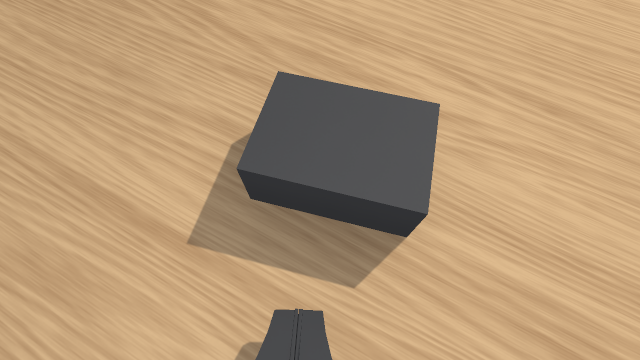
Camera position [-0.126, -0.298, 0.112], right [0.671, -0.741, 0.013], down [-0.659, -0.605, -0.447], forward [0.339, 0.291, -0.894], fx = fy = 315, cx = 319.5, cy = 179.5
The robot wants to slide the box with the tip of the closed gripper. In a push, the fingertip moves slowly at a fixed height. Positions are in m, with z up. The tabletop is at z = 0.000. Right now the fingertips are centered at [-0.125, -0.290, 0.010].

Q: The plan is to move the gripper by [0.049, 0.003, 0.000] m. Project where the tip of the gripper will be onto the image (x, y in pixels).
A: [388, 198]

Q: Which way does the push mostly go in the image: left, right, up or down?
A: up

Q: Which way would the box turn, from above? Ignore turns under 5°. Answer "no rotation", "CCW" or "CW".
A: CCW
